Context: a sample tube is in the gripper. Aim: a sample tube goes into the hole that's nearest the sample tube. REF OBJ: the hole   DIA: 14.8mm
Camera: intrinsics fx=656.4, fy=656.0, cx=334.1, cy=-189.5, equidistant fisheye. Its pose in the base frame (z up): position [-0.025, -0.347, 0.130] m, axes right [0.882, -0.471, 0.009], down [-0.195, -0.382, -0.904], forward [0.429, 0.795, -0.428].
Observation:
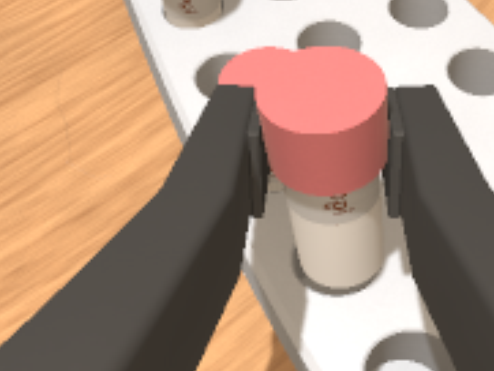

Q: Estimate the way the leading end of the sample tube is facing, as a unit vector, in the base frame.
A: [0.02, -0.14, -0.99]
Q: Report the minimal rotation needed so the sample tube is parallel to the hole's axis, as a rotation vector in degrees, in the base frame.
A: [8, 1, 0]
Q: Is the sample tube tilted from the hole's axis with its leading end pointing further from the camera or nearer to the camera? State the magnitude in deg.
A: 6 deg nearer
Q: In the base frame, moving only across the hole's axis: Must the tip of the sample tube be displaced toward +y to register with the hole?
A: Yes
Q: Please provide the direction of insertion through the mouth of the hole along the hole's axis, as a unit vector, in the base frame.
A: [0.00, 0.00, -1.00]
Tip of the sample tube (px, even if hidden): (341, 256)
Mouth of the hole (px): (336, 257)
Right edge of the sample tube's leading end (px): (379, 255)
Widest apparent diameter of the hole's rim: 86 px
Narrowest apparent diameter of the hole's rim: 71 px
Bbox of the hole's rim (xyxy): [293, 223, 378, 294]
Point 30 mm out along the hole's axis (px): (338, 168)
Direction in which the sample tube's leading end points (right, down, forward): [0.07, 0.94, 0.33]
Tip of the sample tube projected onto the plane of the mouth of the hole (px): (341, 261)
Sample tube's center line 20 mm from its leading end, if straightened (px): (344, 201)
